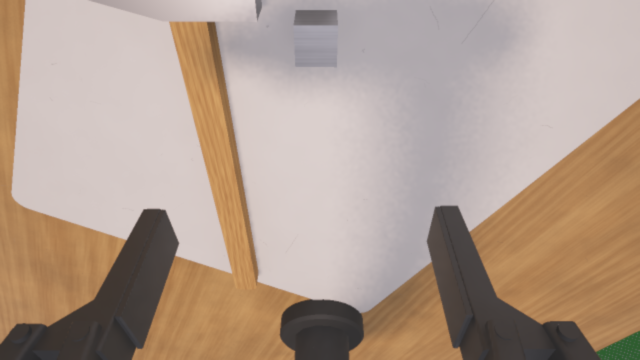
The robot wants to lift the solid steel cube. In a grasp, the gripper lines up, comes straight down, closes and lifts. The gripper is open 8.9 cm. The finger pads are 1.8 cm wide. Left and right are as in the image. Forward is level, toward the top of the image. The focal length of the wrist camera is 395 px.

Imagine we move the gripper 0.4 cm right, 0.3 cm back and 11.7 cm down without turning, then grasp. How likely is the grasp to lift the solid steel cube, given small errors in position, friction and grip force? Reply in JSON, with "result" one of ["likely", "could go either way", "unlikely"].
{"result": "could go either way"}
